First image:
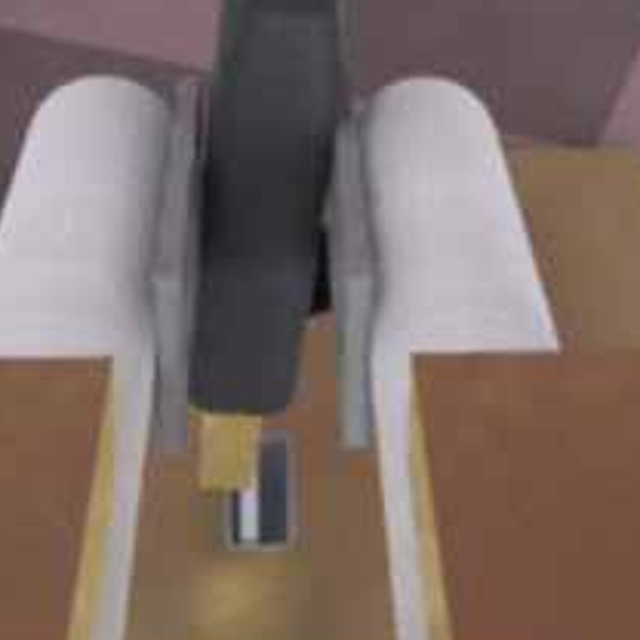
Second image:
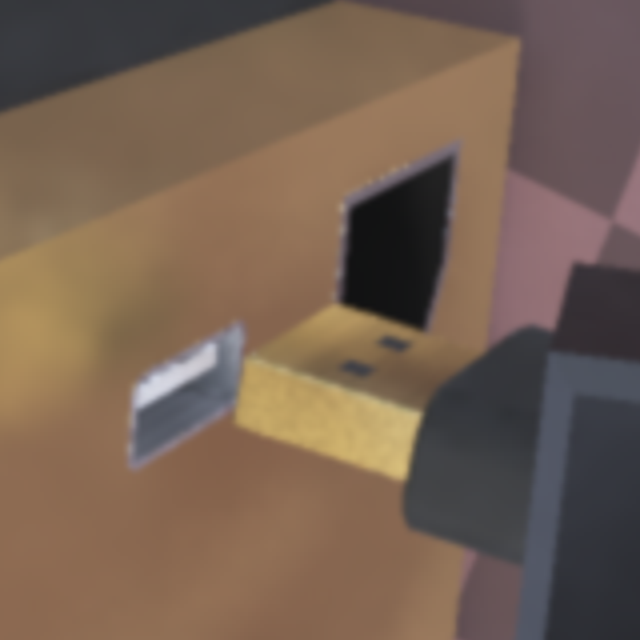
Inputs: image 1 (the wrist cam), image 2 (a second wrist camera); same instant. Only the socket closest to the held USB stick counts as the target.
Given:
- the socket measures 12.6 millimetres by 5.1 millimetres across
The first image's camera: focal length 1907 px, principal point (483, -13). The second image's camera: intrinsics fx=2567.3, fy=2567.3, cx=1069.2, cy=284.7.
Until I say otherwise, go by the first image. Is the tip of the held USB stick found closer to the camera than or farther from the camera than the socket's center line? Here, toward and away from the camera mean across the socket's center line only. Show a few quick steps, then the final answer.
The first image: tip at (226, 439), socket at (259, 489)
The second image: tip at (282, 361), socket at (188, 392)
Let g be the gap along the axis, d the offset away from the first image's camera, and s the offset to the right in the first image
s ≈ -2.9 mm
In the first image it looks 4.4 mm out along the axis: 0.65 g + 0.76 d + 0.01 s = 4.4
In the second image it looks 4.8 mm out along the axis: 0.9 g + 0.39 d + 0.18 s = 4.8
Solving: g = 5.4 mm, d = 1.2 mm
=> Farther

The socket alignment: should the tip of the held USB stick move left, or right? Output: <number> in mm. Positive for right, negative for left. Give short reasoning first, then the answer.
Tip at (226, 439), socket at (259, 489)
Gap along the axis ≈ 5.3 mm
Pushed straight in, it lands at (227, 479)
Its miss has a component of 32.3 px left
Scale that way ≈ 11.05 px/mm
Offset = 32.3 / 11.05 = 2.9 mm
=> +2.9

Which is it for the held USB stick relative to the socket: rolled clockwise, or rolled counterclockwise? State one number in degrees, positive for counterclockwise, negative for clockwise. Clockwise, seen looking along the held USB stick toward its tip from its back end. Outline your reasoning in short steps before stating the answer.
Across its tip, its midline runs from (201, 438) to (252, 440)
Matched to the socket, that would run from (201, 438) to (252, 440)
So it's rolled about 0°
=> 0

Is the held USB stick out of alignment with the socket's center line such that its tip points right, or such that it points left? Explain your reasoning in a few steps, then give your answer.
Tip at (226, 439)
30 mm back along its center line: (261, 183)
If it were straight, that would be at (225, 184)
The difference has a component of 36.5 px right
At about 12.41 px/mm, that's 36.5 / 12.41 = 2.9 mm
Its back end leans asin(2.9 / 30) = 6° that way, so its tip points left
=> Left

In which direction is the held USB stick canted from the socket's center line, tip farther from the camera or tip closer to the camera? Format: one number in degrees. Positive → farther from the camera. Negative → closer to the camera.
-1
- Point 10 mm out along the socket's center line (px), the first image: (260, 413)
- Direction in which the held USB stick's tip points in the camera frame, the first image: [-0.17, 0.83, 0.54]
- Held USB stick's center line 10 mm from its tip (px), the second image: (434, 410)
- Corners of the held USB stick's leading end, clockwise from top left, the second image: (242, 355), (332, 301), (320, 366), (229, 424)
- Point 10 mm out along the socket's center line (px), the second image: (340, 428)
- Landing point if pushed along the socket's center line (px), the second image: (202, 342)
